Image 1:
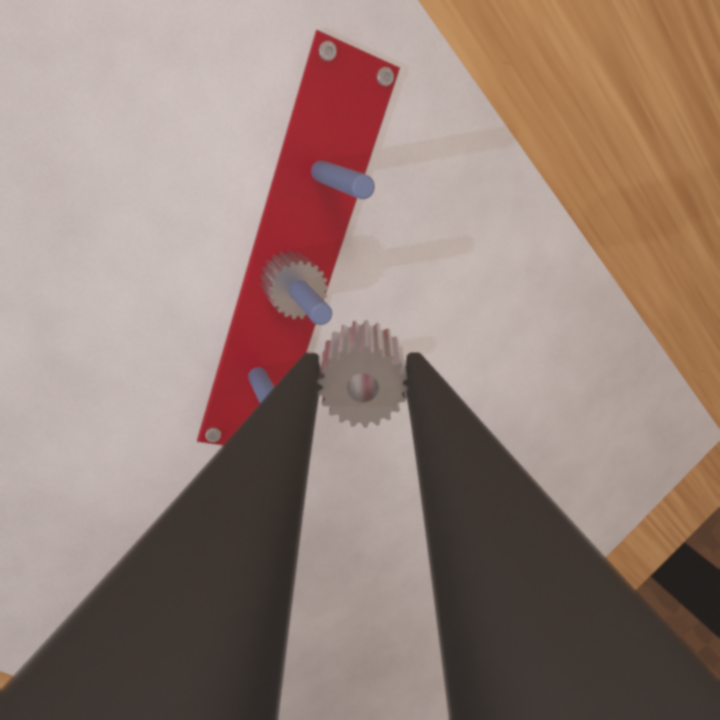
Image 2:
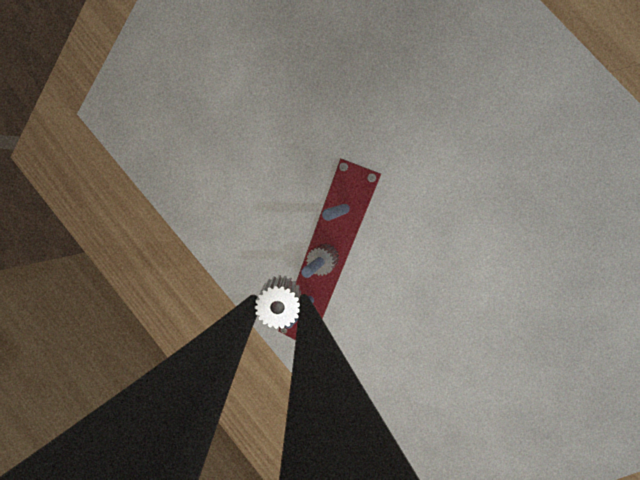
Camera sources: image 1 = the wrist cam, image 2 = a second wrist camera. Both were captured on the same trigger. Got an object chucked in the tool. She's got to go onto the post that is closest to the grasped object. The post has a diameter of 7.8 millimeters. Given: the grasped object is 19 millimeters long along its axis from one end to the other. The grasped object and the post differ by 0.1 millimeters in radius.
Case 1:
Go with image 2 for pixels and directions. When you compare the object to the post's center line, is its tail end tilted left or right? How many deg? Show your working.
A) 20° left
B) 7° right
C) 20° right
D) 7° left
Leading end at [281, 294]
10 mm back along its center line: [279, 300]
If it were straight, that would be at [273, 300]
The difference has a component of 5.7 px right
At about 1.69 px/mm, that's 5.7 / 1.69 = 3.4 mm
Its tail end leans asin(3.4 / 10) = 20° that way, so its leading end points left
Final answer: C
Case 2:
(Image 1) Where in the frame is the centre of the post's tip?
[322, 315]
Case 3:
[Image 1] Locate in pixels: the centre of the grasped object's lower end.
[362, 358]
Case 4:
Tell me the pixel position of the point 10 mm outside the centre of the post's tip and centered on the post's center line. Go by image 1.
[331, 324]
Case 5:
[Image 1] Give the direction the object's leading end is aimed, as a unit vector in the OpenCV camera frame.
[0.00, -0.39, 0.92]
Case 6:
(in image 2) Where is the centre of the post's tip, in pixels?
[306, 272]
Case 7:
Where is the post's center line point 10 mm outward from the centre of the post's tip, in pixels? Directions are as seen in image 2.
[300, 276]
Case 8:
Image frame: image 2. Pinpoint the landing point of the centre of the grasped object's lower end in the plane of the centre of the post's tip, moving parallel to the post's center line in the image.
[306, 273]
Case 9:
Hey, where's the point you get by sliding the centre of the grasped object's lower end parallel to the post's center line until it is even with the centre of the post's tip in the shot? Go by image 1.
[320, 313]
